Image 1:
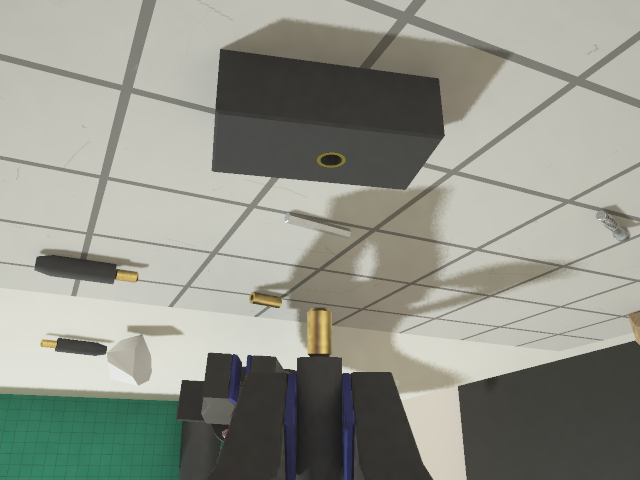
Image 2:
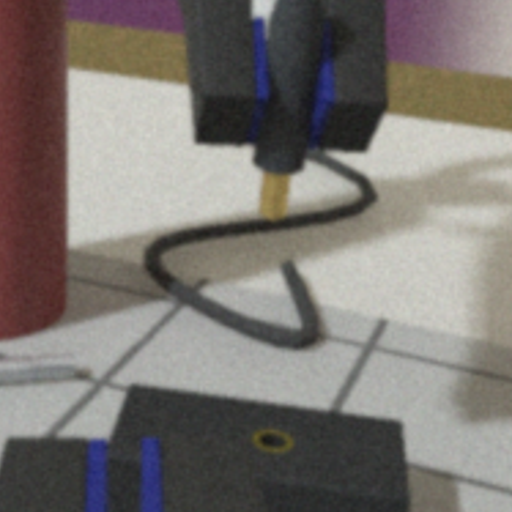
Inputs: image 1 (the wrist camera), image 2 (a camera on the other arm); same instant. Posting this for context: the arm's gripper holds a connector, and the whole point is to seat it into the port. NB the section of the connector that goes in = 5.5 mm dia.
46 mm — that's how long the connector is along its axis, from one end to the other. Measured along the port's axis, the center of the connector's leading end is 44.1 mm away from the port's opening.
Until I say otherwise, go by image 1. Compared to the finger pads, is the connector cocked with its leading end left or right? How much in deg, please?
0°
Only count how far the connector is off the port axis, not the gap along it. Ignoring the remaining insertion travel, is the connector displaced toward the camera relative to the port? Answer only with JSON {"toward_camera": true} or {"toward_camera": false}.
{"toward_camera": true}
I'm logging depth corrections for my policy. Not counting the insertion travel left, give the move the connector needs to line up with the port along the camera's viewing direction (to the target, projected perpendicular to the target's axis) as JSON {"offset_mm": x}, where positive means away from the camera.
{"offset_mm": 8.8}
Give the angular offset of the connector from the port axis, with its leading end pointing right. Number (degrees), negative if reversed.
1
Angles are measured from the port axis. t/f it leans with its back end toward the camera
false
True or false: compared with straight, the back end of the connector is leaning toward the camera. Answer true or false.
false
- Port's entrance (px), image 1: (331, 160)
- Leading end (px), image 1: (319, 308)
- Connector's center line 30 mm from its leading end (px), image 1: (319, 448)
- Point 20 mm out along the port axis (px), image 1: (332, 227)
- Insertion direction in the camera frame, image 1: [-0.01, -0.92, 0.39]
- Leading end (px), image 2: (272, 214)
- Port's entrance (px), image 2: (272, 440)
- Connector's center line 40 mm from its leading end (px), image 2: (297, 16)
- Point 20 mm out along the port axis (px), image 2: (283, 349)
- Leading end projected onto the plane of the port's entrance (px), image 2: (250, 417)
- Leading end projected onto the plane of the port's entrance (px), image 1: (319, 142)
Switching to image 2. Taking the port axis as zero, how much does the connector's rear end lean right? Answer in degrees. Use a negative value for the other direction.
1
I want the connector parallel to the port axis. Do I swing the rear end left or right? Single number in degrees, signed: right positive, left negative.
-1
